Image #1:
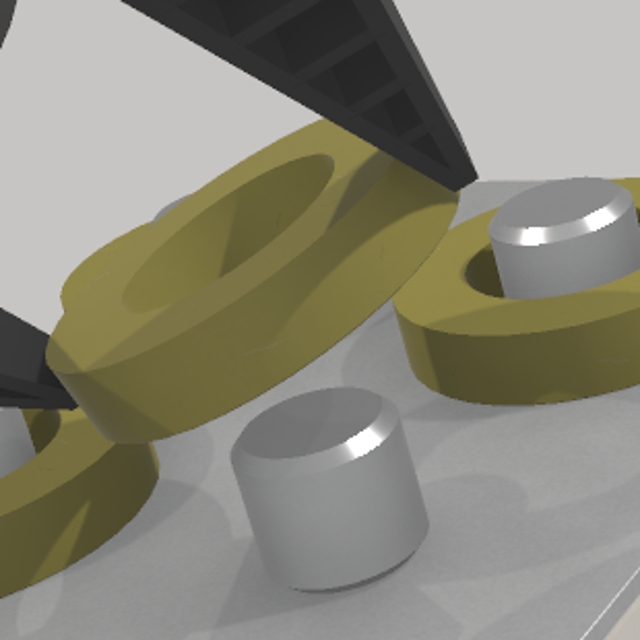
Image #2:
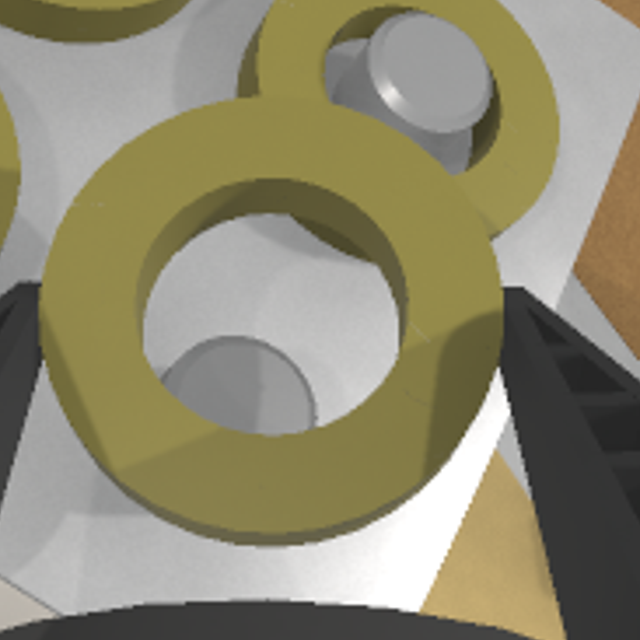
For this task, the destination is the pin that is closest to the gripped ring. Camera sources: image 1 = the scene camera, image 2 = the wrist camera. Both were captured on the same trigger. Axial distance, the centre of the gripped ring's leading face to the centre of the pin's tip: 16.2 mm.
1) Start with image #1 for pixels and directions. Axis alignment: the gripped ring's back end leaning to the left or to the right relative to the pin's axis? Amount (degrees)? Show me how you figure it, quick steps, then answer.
Leading end at (278, 302)
10 mm back along its center line: (238, 247)
If it were straight, that would be at (259, 239)
The difference has a component of 22.3 px to the left
At about 7.06 px/mm, that's 22.3 / 7.06 = 3.2 mm
Its back end leans asin(3.2 / 10) = 19° that way, so its leading end points to the right
Final answer: Left, 19°

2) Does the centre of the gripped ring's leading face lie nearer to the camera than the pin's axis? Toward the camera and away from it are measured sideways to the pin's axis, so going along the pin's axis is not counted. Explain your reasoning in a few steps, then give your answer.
Image #1: leading end at (278, 302), pin at (310, 422)
Image #2: leading end at (271, 331), pin at (244, 409)
Let g be the gap along the axis, d the offset away from image #1's camera, and s the offset to the right in image #1
s ≈ 0.3 mm
In image #1 it looks 17.8 mm out along the axis: 0.91 g + 0.41 d = 17.8
In image #2 it looks -6.3 mm across the axis (down is positive): -0.87 d + 0.48 s = -6.3
Solving: g = 16.2 mm, d = 7.4 mm
Final answer: No
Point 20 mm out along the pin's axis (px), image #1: (273, 296)
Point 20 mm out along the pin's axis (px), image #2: (289, 373)
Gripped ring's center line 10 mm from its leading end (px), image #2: (271, 309)
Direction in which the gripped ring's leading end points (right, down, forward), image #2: [0.02, 0.52, 0.85]
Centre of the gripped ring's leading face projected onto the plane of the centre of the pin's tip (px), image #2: (236, 363)
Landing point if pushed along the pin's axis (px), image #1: (307, 401)

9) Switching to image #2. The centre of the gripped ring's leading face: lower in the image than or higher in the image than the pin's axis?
Higher

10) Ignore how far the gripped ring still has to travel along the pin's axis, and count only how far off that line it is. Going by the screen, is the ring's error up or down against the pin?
The error is up on the screen.
